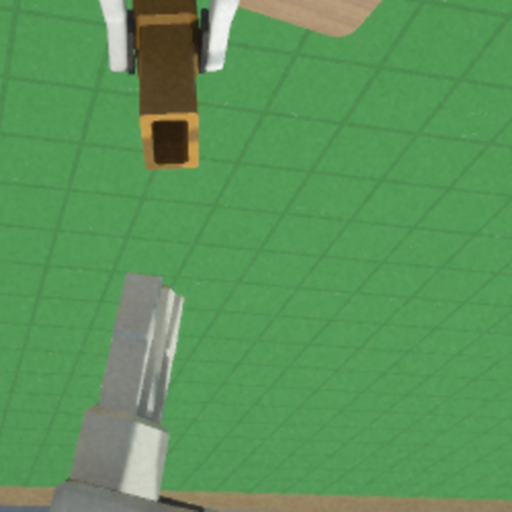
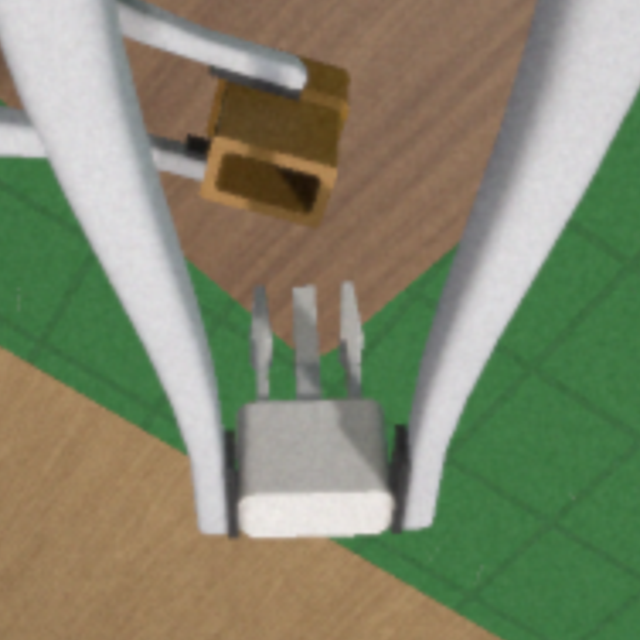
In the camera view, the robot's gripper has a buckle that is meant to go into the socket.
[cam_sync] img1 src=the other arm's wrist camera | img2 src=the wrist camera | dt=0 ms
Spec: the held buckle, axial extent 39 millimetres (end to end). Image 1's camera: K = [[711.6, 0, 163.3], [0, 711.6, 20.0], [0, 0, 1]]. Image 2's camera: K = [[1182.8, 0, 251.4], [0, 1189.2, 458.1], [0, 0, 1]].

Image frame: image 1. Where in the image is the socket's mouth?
(170, 142)

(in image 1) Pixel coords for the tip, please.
(156, 285)

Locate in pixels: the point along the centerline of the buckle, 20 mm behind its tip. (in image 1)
(132, 404)

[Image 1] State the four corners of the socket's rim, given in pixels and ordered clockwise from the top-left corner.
(150, 120), (188, 118), (189, 163), (154, 164)

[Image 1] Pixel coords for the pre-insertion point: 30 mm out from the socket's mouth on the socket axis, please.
(176, 291)

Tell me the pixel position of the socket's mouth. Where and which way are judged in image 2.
(267, 183)

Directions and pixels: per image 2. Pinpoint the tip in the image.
(303, 299)

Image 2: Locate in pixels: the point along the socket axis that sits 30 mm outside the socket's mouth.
(254, 279)

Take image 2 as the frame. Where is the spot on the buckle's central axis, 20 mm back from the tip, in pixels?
(309, 406)

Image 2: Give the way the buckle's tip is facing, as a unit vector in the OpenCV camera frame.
[-0.02, -0.82, 0.57]

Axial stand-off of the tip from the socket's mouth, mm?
25.7 mm

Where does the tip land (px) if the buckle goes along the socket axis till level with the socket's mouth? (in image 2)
(309, 217)

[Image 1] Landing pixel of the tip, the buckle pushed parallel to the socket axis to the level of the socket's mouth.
(153, 164)

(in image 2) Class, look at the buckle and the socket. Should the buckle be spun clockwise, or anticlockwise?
clockwise

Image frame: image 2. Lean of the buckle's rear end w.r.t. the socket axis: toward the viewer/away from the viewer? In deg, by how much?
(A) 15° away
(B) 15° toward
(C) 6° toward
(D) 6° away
A

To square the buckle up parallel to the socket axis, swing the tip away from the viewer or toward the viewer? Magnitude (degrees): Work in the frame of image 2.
away, 15°

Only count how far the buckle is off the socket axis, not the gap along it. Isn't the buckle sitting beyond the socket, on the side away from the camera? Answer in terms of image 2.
Yes

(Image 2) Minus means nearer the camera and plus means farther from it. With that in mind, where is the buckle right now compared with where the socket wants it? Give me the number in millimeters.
+5.2 mm

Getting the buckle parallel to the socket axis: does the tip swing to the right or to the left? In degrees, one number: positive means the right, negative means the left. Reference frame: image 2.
6

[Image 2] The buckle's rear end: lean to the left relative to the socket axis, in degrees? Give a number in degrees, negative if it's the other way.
-6

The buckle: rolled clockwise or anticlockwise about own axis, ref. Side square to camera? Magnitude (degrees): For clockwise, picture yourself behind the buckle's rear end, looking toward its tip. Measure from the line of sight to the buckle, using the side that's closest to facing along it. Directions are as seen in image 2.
clockwise, 3°

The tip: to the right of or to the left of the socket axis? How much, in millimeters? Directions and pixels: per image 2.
right, 7.5 mm

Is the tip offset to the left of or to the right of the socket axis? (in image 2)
right

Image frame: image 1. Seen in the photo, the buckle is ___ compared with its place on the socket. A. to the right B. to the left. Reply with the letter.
B

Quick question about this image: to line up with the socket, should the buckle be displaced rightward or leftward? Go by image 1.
It should be displaced rightward.

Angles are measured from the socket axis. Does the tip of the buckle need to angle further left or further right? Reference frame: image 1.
Further left

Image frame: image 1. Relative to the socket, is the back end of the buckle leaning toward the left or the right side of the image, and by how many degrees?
Toward the left side, 13 degrees
